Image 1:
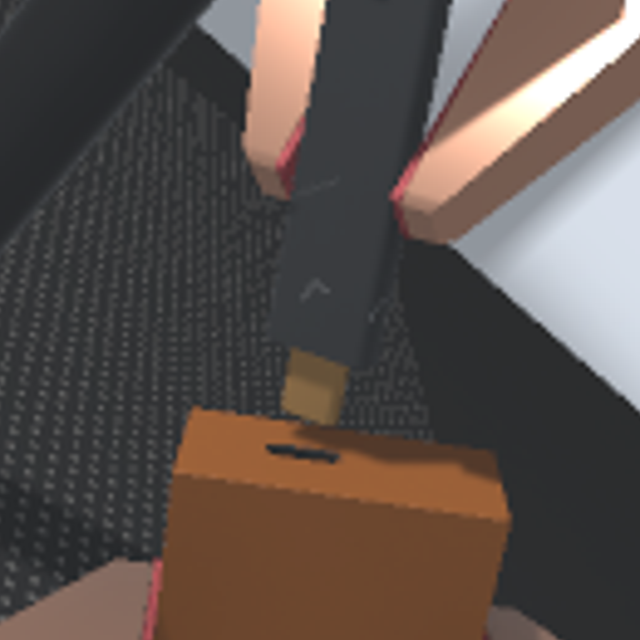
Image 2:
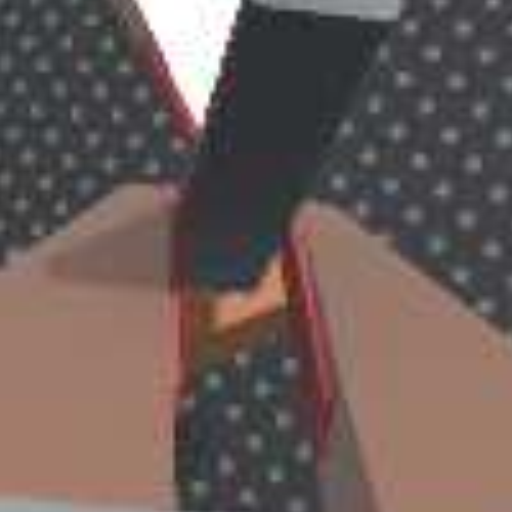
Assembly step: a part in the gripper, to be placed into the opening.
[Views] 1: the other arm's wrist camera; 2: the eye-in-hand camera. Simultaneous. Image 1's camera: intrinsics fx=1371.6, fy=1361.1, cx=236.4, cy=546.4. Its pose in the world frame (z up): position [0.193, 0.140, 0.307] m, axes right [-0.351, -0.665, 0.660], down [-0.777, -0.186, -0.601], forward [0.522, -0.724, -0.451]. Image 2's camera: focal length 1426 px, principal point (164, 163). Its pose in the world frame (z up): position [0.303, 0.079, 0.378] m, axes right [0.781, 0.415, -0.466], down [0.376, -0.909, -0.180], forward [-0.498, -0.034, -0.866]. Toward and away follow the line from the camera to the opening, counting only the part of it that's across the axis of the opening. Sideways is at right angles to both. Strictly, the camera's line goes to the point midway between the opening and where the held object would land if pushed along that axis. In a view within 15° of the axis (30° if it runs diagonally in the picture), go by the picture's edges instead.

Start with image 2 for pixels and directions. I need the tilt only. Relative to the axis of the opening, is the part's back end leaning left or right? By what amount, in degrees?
1 degree left
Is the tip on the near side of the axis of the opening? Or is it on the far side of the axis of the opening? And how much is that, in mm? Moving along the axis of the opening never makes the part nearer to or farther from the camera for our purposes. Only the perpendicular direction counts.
1.7 mm to the near side
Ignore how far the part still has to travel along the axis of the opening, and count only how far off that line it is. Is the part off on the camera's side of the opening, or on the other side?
the camera's side
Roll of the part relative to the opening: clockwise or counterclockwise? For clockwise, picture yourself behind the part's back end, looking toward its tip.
clockwise
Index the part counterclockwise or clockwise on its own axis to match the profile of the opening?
counterclockwise
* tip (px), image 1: (309, 415)
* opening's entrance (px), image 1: (303, 453)
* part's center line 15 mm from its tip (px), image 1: (348, 209)
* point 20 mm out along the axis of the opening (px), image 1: (349, 169)
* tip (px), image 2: (203, 288)
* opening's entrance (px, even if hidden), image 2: (188, 268)
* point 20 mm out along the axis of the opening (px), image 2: (223, 188)
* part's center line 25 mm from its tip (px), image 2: (244, 187)
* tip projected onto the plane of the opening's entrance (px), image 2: (200, 294)
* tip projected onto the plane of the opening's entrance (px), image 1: (305, 440)
